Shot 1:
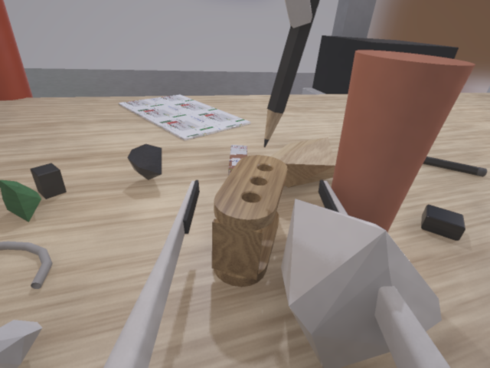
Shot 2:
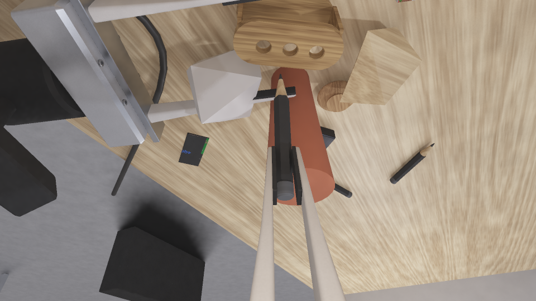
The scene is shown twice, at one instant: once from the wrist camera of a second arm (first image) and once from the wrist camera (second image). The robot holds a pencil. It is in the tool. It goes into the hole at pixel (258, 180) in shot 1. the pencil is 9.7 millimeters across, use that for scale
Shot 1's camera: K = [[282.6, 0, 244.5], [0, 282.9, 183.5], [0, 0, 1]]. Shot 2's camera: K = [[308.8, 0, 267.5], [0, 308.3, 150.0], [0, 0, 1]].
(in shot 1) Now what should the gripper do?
Tilt the pencil's back end 10° left, pivoting on its leading end. Move the pencil 1.0 mm left and 7.9 mm to the far side. Then push it straight in.
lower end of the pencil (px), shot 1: [264, 147]
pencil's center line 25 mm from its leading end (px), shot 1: [278, 101]
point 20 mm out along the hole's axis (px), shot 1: [262, 150]
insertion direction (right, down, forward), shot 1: [-0.07, 0.86, 0.51]
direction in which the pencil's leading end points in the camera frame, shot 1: [-0.23, 0.82, 0.52]
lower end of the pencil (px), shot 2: [280, 74]
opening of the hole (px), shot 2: [290, 50]
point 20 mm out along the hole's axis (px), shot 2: [292, 67]
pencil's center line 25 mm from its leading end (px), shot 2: [281, 104]
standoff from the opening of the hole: 25.3 mm
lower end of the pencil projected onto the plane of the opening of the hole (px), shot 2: [279, 52]
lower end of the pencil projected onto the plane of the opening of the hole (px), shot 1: [259, 187]
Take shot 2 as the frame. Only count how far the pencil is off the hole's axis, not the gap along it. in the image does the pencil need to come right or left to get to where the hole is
right
